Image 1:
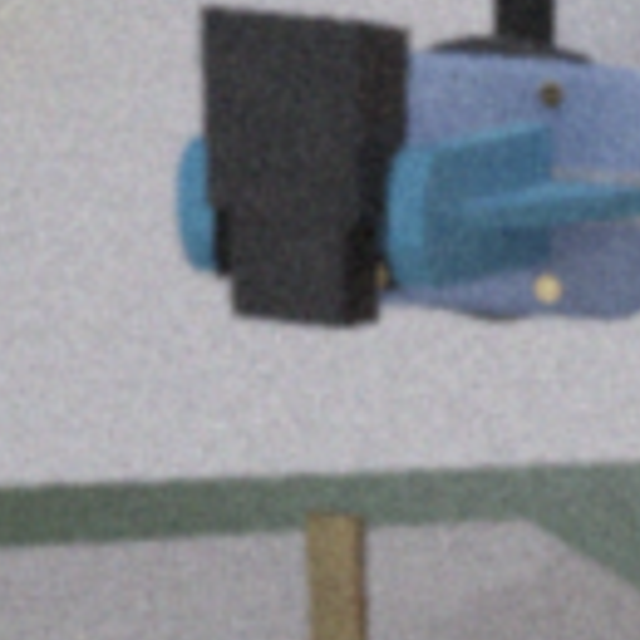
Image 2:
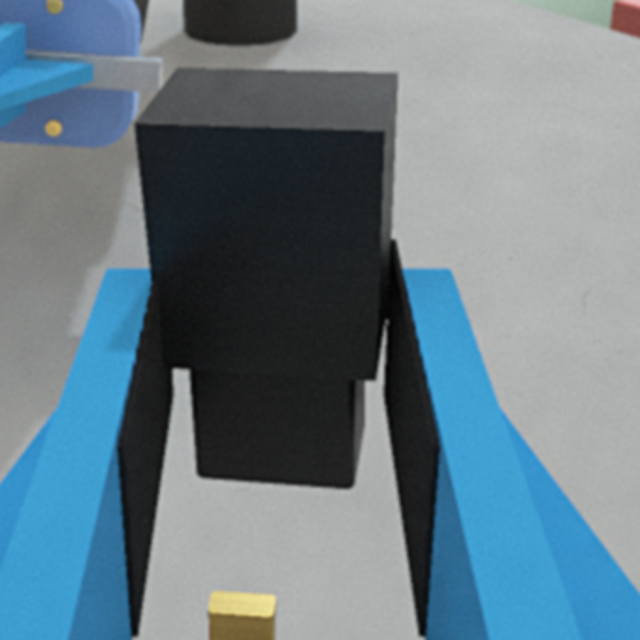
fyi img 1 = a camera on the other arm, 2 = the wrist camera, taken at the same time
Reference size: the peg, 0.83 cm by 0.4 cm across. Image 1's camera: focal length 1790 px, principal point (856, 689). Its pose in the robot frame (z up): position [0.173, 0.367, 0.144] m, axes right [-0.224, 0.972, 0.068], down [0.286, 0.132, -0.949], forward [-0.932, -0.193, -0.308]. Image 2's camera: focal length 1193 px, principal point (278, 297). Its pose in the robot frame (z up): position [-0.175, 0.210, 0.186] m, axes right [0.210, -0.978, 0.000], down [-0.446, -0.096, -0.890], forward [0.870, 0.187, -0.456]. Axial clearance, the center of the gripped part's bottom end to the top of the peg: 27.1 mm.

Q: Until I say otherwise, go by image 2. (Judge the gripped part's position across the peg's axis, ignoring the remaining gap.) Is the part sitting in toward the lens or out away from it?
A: in
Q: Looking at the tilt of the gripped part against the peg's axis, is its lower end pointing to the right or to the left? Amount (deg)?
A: right, 1°
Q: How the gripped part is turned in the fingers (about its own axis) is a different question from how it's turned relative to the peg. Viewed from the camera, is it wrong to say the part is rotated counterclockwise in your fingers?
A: Yes
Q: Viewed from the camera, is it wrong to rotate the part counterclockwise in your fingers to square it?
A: No
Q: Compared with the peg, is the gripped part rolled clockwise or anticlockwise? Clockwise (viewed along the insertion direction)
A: clockwise
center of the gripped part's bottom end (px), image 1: (306, 320)
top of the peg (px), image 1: (335, 513)
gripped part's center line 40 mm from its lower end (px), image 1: (307, 28)
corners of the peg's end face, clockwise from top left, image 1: (302, 514), (313, 508), (368, 513), (357, 519)
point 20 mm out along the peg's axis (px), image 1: (332, 377)
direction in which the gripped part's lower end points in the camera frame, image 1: [-0.09, 0.95, 0.29]
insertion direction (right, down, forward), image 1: [-0.07, 0.95, 0.31]
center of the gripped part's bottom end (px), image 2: (283, 450)
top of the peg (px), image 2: (241, 603)
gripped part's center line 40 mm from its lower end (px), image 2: (273, 112)
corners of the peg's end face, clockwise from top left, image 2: (212, 590), (275, 595), (272, 616), (207, 612)
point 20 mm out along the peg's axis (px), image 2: (239, 474)
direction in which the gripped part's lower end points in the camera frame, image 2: [0.03, 0.88, 0.47]
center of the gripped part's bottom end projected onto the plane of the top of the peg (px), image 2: (282, 633)
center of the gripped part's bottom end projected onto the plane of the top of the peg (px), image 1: (311, 503)
